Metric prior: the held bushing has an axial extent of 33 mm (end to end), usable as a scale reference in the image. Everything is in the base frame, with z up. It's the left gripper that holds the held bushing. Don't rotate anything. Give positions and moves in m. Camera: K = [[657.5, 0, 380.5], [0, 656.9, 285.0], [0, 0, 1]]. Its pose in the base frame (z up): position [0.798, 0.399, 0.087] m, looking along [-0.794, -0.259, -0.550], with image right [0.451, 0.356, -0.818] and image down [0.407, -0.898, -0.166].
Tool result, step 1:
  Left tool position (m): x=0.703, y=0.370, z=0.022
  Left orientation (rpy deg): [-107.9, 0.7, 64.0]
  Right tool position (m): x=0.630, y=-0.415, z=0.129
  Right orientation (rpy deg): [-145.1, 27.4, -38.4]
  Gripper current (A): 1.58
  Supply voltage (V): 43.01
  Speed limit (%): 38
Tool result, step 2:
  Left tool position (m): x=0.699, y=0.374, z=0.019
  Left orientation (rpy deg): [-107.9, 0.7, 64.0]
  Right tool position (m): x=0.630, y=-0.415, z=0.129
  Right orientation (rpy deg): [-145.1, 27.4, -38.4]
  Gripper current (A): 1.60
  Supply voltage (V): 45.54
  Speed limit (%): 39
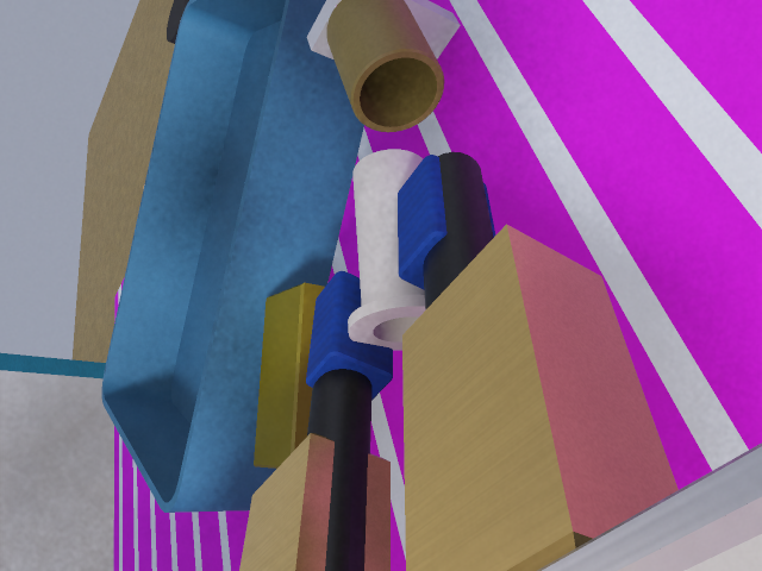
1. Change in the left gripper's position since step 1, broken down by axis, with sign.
x=-0.004, y=0.004, z=-0.003
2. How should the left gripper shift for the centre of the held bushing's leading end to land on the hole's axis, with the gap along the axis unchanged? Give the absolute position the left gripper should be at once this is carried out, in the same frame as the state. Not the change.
x=0.703, y=0.382, z=0.018
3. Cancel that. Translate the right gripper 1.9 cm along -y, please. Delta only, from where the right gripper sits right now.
x=0.000, y=-0.019, z=0.000
